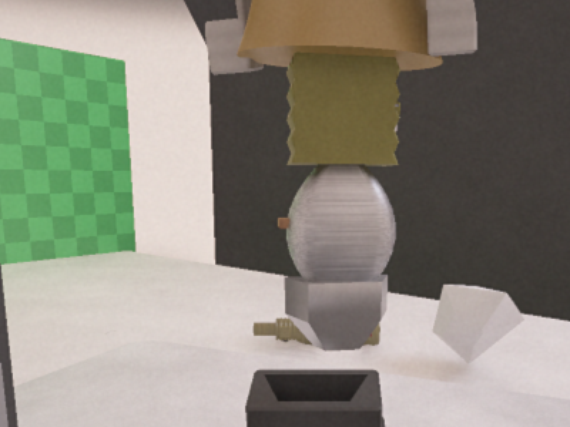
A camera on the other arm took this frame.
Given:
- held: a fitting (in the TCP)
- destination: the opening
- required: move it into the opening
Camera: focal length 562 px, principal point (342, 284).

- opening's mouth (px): (315, 387)
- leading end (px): (340, 347)
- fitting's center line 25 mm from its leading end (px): (341, 211)
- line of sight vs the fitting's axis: 74°
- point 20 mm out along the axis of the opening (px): (313, 293)
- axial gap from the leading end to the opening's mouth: 9.4 mm
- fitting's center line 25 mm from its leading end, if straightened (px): (340, 216)
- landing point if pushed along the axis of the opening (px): (340, 389)
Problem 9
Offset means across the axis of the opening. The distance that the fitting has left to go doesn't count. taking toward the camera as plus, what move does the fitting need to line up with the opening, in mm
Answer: -1.0 mm
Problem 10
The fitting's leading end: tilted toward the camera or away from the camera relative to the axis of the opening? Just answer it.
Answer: toward
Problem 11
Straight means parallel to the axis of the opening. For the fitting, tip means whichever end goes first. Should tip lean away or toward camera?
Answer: away
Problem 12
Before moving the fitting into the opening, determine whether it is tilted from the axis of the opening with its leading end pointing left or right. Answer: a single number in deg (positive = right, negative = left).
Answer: -1
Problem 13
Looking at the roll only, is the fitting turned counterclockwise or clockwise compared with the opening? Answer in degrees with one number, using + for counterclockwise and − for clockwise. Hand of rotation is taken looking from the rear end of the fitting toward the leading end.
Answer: 11
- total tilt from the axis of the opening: 14°
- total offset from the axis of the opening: 5.0 mm
